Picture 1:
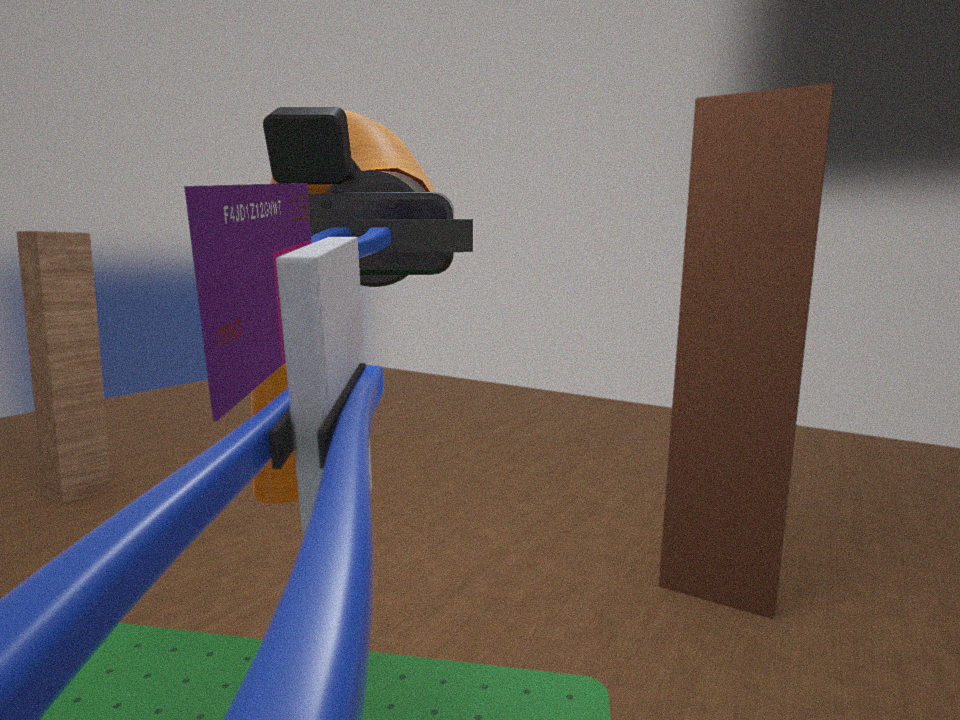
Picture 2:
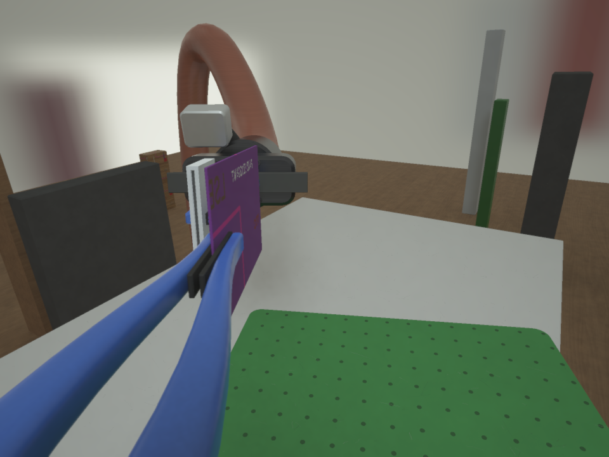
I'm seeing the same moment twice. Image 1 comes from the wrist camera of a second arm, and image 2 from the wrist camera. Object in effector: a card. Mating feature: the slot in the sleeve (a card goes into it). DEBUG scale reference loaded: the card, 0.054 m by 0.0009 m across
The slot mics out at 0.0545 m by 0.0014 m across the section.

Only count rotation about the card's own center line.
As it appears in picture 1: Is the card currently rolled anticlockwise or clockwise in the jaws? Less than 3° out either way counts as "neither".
neither

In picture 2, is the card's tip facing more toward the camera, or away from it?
away

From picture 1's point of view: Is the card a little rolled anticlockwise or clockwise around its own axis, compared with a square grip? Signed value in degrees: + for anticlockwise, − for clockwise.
-1
